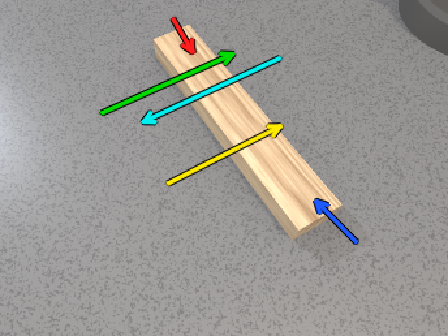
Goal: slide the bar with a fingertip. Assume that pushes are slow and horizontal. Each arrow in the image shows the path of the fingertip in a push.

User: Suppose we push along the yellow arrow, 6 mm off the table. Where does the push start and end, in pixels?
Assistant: From [168, 183] to [280, 126]

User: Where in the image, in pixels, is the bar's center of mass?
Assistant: [234, 118]

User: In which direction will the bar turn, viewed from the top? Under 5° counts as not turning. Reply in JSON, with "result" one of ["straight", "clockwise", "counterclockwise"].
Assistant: {"result": "counterclockwise"}
